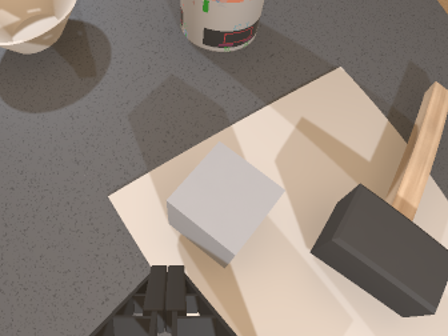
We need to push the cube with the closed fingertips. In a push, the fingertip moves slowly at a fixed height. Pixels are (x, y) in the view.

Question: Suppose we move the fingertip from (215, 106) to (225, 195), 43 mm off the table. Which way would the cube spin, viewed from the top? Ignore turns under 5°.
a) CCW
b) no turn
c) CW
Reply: b
